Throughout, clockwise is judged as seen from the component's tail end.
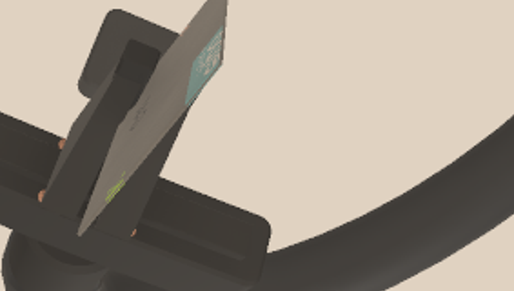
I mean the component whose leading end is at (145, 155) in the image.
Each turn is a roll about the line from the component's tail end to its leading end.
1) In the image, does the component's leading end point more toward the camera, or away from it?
Toward
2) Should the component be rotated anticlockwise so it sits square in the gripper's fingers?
No
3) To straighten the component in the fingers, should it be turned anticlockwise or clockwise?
Clockwise
